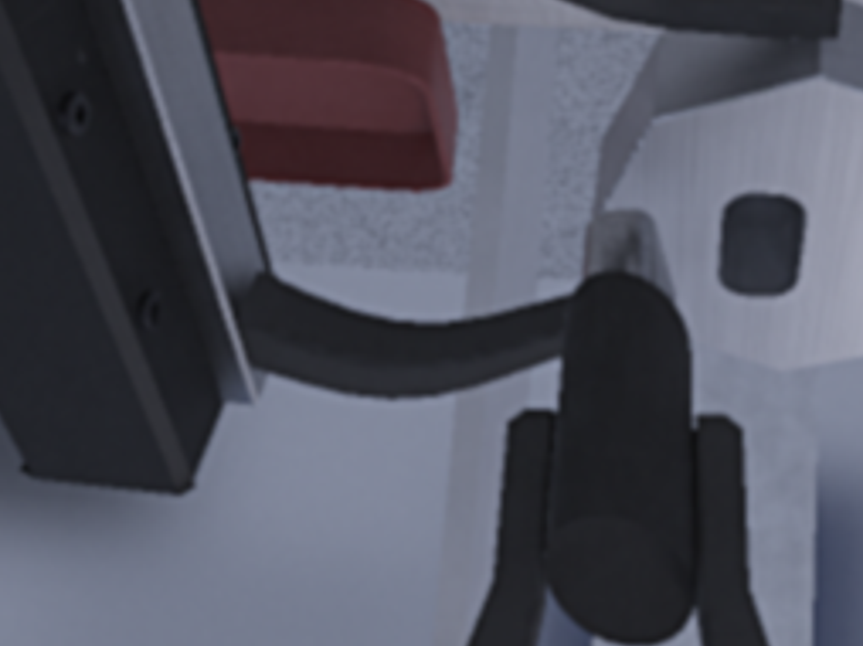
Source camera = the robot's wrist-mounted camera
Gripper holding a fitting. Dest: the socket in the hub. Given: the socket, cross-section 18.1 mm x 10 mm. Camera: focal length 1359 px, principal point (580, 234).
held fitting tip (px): (631, 259)
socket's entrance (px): (761, 247)
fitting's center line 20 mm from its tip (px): (626, 400)
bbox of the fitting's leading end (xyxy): [588, 208, 673, 308]
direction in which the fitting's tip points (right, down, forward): [0.05, -0.68, 0.73]
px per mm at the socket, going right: 8.4
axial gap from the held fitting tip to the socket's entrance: 11.6 mm
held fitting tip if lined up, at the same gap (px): (760, 321)
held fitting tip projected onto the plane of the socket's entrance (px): (639, 186)
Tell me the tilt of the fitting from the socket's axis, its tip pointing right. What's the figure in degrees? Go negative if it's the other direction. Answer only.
-3
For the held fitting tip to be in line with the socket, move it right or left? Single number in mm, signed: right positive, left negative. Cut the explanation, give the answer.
+14.7
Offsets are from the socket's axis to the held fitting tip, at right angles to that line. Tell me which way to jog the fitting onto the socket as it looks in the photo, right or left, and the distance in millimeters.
Right, 14.7 millimeters
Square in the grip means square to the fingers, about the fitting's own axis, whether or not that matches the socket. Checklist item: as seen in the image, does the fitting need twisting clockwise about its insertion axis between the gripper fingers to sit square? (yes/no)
Yes
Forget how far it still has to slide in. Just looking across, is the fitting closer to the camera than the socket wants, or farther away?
closer
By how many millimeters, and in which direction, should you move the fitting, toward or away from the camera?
9.0 mm away from the camera
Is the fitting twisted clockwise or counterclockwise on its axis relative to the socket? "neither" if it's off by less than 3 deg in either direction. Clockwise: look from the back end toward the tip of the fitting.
counterclockwise
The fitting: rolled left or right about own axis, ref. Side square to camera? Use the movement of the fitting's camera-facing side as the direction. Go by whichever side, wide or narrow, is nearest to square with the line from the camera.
left
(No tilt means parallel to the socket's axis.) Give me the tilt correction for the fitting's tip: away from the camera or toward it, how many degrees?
Toward the camera, 3°
